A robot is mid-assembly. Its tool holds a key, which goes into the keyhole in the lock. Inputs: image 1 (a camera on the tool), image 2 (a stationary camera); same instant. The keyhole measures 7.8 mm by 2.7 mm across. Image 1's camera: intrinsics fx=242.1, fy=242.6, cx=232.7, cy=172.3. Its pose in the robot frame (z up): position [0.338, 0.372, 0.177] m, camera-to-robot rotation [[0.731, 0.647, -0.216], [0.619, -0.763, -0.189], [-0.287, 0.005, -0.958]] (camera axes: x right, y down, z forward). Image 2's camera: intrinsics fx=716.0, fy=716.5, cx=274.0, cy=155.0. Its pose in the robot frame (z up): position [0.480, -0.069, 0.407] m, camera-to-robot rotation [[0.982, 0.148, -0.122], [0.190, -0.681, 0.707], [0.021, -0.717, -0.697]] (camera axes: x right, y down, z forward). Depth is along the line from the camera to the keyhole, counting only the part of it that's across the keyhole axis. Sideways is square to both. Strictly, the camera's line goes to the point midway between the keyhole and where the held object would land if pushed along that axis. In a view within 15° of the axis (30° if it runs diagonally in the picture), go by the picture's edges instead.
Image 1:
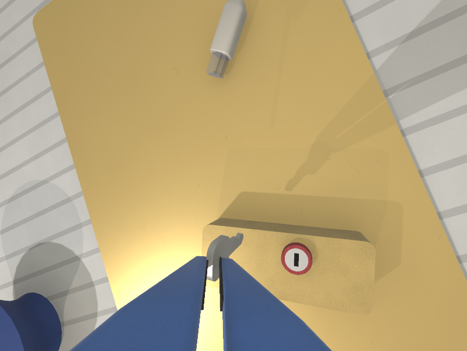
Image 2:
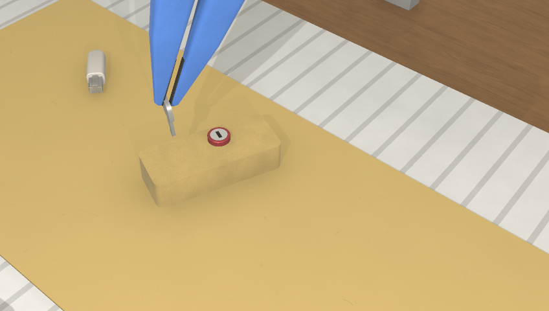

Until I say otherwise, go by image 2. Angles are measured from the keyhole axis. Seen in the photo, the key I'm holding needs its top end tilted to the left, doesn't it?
No

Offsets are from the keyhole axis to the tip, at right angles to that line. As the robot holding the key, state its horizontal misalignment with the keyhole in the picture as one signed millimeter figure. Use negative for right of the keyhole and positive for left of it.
+34.9 mm

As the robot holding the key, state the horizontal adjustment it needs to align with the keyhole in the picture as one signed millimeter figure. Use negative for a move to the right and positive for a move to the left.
-34.9 mm

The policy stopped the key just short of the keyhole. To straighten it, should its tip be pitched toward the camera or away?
Its tip should be pitched toward the camera.

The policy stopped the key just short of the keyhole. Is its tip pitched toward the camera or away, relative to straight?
Its tip is pitched away from the camera.

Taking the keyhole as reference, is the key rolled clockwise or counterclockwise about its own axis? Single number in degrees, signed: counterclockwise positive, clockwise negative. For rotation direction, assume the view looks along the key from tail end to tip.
-4

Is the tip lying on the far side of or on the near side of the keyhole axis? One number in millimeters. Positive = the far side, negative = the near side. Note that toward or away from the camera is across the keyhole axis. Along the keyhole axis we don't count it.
-0.6
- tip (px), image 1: [241, 235]
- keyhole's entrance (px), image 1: [296, 259]
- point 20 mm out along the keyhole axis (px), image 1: [294, 273]
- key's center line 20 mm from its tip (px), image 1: [228, 248]
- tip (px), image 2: [173, 135]
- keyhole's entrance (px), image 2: [218, 134]
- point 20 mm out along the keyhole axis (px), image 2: [217, 115]
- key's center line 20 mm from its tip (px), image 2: [169, 117]
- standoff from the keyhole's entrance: 3.3 mm
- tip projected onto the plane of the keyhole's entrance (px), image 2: [173, 138]
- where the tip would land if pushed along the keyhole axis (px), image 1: [242, 234]

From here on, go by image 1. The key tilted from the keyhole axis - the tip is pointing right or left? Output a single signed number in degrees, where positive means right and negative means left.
4

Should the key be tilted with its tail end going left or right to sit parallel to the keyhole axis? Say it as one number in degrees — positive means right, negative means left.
4

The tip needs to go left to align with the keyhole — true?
no

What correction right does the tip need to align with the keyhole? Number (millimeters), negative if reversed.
34.8
